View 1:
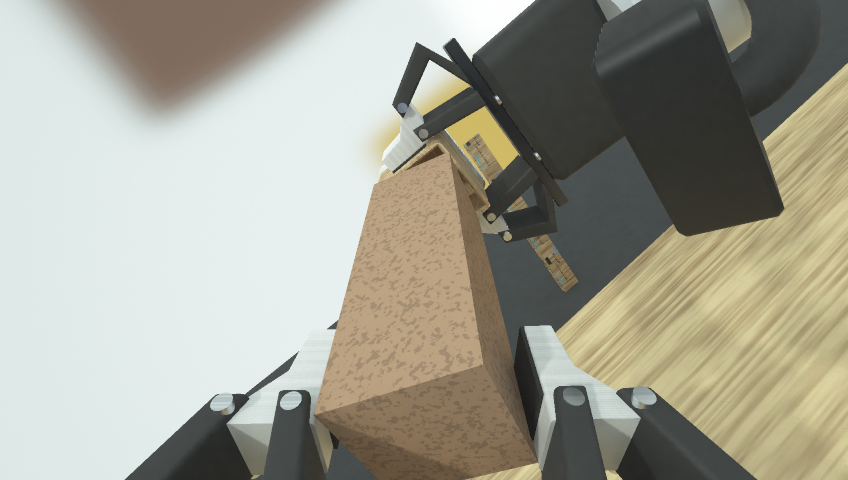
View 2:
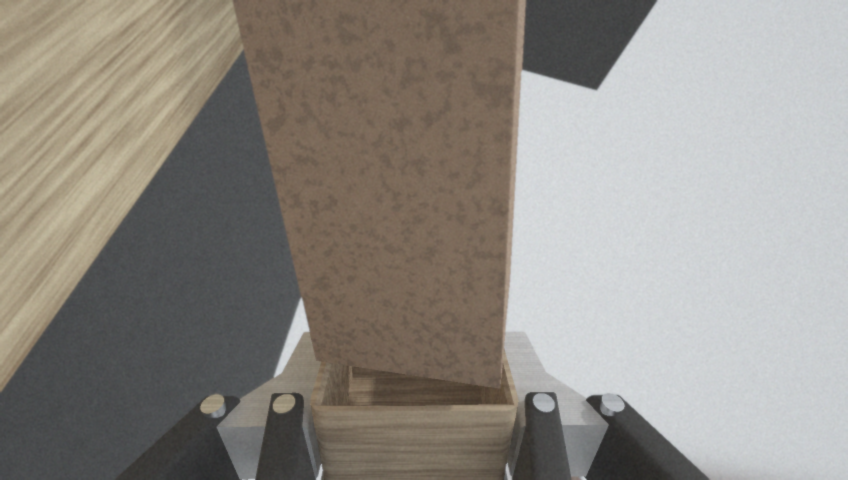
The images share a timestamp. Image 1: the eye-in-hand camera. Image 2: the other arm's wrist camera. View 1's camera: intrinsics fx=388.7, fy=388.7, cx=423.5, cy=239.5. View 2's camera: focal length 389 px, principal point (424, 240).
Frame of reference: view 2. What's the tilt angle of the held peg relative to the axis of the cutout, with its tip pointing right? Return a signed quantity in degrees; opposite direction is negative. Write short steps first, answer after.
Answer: Tip at (425, 315)
50 mm back along its center line: (411, 97)
If it were straight, that would be at (430, 98)
The difference has a component of 18.1 px left
At about 5.43 px/mm, that's 18.1 / 5.43 = 3.3 mm
Its back end leans asin(3.3 / 50) = 4° that way, so its tip points right
=> 4

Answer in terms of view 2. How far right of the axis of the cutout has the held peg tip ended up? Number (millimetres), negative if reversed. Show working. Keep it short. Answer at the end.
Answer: Tip at (425, 315), cutout at (415, 336)
Gap along the axis ≈ 6.5 mm
Pushed straight in, it lands at (425, 335)
Its miss has a component of 10.0 px right
Scale that way ≈ 4.0 px/mm
Offset = 10.0 / 4.0 = 2.5 mm
=> 2.5

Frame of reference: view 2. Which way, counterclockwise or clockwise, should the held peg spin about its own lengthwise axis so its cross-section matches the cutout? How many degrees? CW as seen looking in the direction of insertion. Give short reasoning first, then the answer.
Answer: Across its tip, its midline runs from (352, 307) to (506, 324)
Matched to the cutout, that would run from (346, 319) to (504, 311)
So it's rolled about 15° clockwise
=> 15 deg counterclockwise

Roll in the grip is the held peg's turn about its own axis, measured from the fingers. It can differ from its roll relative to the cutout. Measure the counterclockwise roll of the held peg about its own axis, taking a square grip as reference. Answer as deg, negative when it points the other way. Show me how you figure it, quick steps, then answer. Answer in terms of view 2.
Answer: Across its tip, its midline runs from (352, 307) to (506, 324)
Square in the fingers, that would run from (369, 291) to (496, 345)
So it's rolled about 23° counterclockwise
=> 23

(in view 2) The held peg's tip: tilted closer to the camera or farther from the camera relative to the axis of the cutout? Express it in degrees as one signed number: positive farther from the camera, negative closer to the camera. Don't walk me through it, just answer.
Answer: -1

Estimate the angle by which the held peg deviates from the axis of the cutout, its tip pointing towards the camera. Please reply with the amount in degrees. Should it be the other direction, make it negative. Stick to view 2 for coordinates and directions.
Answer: 1

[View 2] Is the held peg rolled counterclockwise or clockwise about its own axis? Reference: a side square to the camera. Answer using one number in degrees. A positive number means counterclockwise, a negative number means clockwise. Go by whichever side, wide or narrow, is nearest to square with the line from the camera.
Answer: -16

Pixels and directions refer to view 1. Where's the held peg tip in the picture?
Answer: (427, 202)

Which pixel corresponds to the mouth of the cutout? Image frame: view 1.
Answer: (431, 200)

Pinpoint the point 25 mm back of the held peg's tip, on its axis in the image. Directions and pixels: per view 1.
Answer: (428, 228)

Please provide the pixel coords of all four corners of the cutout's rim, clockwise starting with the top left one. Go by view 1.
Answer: (377, 195), (437, 146), (485, 205), (426, 247)

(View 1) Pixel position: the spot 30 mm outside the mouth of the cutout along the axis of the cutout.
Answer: (431, 227)

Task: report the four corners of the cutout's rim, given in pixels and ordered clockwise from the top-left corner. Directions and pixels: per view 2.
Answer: (349, 291), (481, 291), (508, 401), (320, 402)

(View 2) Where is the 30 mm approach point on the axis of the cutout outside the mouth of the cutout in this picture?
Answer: (415, 229)

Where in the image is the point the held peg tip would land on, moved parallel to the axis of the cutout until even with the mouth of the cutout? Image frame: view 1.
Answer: (427, 197)

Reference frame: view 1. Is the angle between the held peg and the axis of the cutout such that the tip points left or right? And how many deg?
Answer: 1 deg left

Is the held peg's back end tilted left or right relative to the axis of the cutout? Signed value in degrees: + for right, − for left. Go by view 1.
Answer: 1
